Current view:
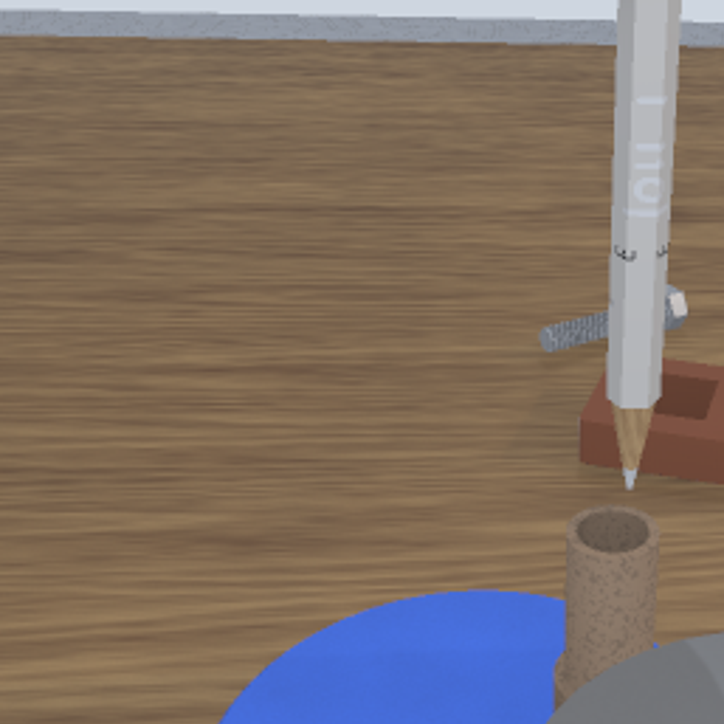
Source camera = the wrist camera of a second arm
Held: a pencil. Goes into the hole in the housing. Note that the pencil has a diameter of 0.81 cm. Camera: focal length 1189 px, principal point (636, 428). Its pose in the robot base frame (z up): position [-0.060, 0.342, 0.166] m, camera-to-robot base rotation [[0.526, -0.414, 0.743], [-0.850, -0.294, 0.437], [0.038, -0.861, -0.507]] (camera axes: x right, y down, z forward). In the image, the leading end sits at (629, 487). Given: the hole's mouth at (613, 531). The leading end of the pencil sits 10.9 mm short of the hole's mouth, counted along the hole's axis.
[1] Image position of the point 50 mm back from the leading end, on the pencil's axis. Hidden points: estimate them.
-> (642, 182)
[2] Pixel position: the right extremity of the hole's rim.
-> (649, 532)
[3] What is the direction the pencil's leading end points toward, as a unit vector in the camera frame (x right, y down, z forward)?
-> [-0.04, 0.86, 0.51]
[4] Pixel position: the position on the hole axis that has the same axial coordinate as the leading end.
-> (615, 475)
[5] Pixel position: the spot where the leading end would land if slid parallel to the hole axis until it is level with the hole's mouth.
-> (627, 543)
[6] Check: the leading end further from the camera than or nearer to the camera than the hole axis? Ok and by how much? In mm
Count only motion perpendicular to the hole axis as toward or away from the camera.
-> Nearer, 3.3 mm
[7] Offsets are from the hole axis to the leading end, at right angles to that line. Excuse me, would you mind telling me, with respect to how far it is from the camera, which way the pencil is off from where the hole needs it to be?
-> Too near the camera
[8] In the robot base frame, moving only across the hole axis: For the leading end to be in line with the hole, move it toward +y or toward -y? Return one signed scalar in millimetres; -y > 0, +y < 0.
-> -3.7
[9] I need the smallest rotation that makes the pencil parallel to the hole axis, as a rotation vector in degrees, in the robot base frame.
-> [0, 0, 0]
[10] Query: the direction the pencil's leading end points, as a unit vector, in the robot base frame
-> [0.00, 0.00, -1.00]
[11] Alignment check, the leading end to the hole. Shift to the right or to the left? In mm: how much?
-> Left, 2.4 mm
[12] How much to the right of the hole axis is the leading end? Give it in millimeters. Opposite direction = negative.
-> 2.4
